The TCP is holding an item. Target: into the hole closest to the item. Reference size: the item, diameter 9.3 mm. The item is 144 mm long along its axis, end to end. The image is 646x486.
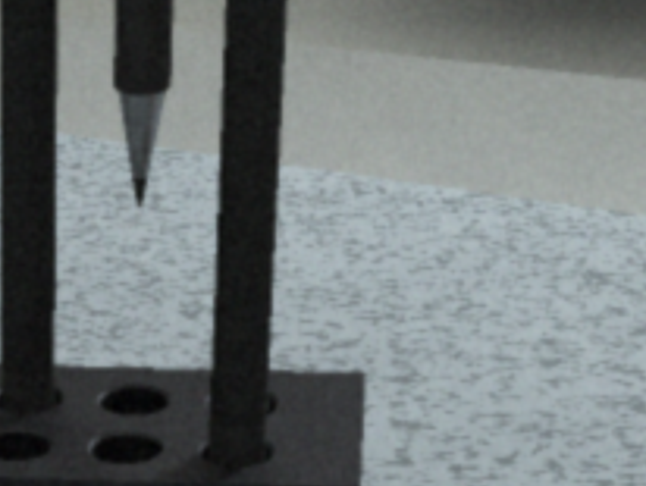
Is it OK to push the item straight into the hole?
Yes. It's lined up and straight, so guide it straight in.
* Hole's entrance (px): [134, 399]
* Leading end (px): [139, 205]
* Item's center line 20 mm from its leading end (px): [142, 87]
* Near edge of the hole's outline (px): [133, 414]
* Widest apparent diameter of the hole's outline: 68 px
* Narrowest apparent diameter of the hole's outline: 29 px
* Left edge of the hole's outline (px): [100, 400]
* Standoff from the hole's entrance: 35.0 mm
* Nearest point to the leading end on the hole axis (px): [138, 205]
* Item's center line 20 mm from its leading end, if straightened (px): [142, 87]
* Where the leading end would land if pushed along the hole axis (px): [134, 399]
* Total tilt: 0 degrees
